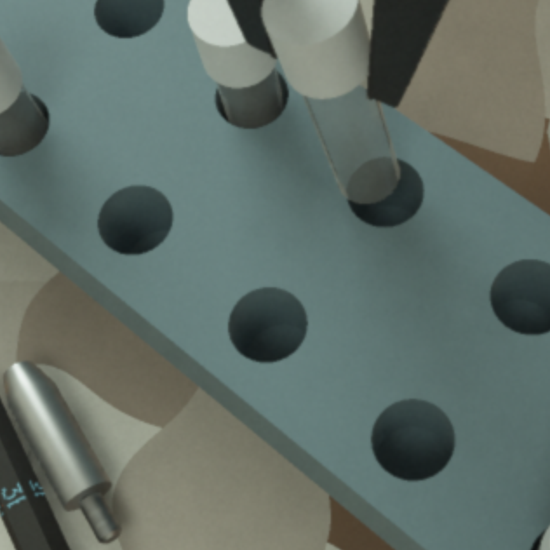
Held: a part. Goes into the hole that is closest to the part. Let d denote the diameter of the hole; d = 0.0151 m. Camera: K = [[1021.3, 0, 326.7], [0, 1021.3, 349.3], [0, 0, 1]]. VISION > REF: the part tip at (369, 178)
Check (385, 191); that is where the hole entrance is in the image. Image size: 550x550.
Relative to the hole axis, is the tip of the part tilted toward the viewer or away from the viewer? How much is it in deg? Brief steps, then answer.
Tip at (369, 178)
50 mm back along its center line: (309, 4)
If it were straight, that would be at (355, 19)
The difference has a component of 22.4 px away from the viewer
At about 5.83 px/mm, that's 22.4 / 5.83 = 3.8 mm
Its tail end leans asin(3.8 / 50) = 4° that way, so its tip points toward the viewer
Answer: 4° toward
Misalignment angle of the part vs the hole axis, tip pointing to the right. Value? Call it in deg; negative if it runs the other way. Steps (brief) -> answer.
Tip at (369, 178)
50 mm back along its center line: (309, 4)
If it were straight, that would be at (355, 19)
The difference has a component of 45.6 px to the left
At about 6.85 px/mm, that's 45.6 / 6.85 = 6.7 mm
Its tail end leans asin(6.7 / 50) = 8° that way, so its tip points to the right
Answer: 8
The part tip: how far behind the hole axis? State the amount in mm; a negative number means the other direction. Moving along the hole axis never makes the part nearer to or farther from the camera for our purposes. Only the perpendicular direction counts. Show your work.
Tip at (369, 178), hole at (385, 191)
Gap along the axis ≈ 3.0 mm
Pushed straight in, it lands at (370, 185)
Its miss has a component of 7.4 px away from the viewer
Scale that way ≈ 4.67 px/mm
Offset = 7.4 / 4.67 = 1.6 mm
Answer: 1.6
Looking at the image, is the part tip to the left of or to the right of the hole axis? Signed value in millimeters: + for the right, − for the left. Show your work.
Tip at (369, 178), hole at (385, 191)
Gap along the axis ≈ 3.0 mm
Pushed straight in, it lands at (370, 185)
Its miss has a component of 14.7 px to the left
Scale that way ≈ 5.17 px/mm
Offset = 14.7 / 5.17 = 2.8 mm
Answer: -2.8
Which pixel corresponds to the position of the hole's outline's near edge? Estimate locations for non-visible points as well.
(387, 227)
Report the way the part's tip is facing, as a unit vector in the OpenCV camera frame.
[0.21, 0.36, 0.91]
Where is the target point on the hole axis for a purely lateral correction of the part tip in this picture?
(384, 184)
